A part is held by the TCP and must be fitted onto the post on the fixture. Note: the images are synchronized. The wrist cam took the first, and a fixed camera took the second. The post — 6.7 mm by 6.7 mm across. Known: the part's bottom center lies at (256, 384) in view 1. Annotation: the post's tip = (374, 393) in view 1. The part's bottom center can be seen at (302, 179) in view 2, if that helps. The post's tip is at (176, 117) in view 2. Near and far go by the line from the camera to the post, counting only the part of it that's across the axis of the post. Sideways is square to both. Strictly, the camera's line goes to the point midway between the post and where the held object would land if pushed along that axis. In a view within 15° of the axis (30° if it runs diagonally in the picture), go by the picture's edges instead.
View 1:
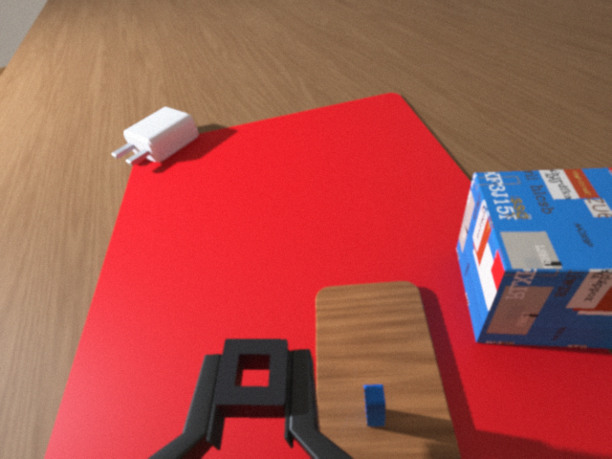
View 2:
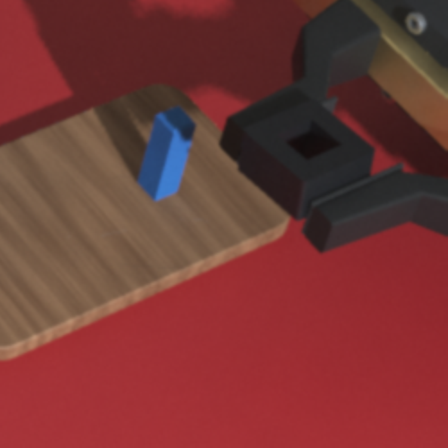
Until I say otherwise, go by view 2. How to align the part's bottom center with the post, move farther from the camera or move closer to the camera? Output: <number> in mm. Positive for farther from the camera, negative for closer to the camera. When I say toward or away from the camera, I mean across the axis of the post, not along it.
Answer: 22.8

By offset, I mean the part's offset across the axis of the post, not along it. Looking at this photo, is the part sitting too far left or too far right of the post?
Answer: It's sitting too far right.

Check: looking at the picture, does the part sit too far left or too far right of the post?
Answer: Too far right

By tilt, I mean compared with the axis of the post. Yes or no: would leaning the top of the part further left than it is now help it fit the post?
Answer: no

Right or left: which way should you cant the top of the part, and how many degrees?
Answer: Right, 6 degrees

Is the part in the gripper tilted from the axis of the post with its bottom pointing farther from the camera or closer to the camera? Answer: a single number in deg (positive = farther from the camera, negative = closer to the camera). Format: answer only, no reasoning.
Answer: -5

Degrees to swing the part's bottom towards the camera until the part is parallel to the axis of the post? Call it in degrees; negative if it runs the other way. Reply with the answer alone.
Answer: -5

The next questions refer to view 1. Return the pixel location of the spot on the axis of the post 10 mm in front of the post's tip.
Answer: (374, 382)

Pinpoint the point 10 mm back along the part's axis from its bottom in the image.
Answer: (253, 371)

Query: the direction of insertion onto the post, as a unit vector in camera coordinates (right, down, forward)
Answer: [0.14, 0.69, 0.71]

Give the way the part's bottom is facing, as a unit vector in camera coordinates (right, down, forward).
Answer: [0.00, 0.70, 0.71]

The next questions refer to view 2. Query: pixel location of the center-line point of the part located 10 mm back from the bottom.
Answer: (308, 145)

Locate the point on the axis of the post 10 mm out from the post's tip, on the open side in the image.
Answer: (185, 87)

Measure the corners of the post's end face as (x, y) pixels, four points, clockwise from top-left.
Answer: (160, 113), (178, 106), (193, 121), (174, 129)

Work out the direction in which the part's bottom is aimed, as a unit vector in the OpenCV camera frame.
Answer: [0.02, 0.79, 0.61]

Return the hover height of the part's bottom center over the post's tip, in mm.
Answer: 15.7

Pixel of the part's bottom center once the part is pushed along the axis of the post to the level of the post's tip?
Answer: (286, 226)

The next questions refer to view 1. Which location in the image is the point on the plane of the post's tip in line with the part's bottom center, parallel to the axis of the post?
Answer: (267, 402)
